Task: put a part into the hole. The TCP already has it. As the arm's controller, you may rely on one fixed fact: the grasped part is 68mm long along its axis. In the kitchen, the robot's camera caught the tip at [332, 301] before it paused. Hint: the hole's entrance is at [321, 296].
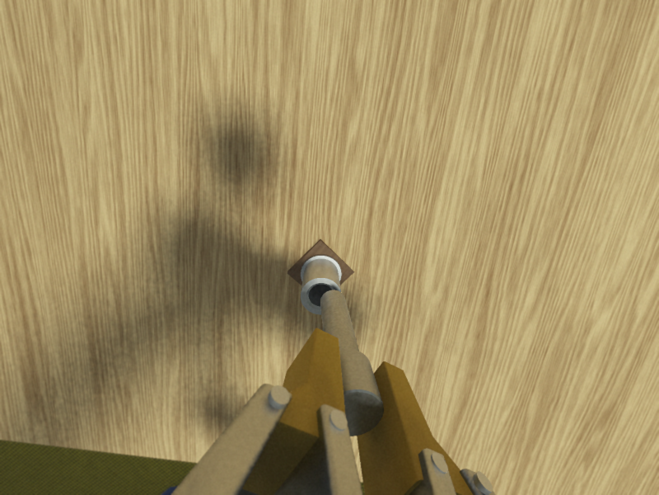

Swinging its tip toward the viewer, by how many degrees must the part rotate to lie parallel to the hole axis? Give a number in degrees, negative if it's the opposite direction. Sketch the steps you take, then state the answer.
If it were straight, the part would be seen about 30° from end-on
It's seen about 31° from end-on
Its back end leans 31 - 30 = 1° away from the viewer, so its tip points toward the viewer
Final answer: -1

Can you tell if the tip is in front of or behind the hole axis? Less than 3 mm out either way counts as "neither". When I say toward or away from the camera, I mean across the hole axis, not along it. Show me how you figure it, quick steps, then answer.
Tip at [332, 301], hole at [321, 296]
Gap along the axis ≈ 7.9 mm
Pushed straight in, it lands at [332, 294]
Its miss has a component of 1.7 px toward the viewer
Scale that way ≈ 1.55 px/mm
Offset = 1.7 / 1.55 = 1.1 mm
Final answer: neither

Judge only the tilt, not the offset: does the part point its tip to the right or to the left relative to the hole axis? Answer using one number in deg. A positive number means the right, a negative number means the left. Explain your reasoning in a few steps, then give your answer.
Tip at [332, 301]
50 mm back along its center line: [345, 370]
If it were straight, that would be at [338, 369]
The difference has a component of 6.8 px to the right
At about 2.66 px/mm, that's 6.8 / 2.66 = 2.6 mm
Its back end leans asin(2.6 / 50) = 3° that way, so its tip points to the left
Final answer: -3

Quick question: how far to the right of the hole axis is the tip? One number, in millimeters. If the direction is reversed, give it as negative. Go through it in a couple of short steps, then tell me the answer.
Tip at [332, 301], hole at [321, 296]
Gap along the axis ≈ 7.9 mm
Pushed straight in, it lands at [332, 294]
Its miss has a component of 11.3 px to the right
Scale that way ≈ 1.73 px/mm
Offset = 11.3 / 1.73 = 6.5 mm
Final answer: 6.5
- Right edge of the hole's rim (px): [333, 296]
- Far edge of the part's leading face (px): [333, 312]
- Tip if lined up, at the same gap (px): [321, 303]
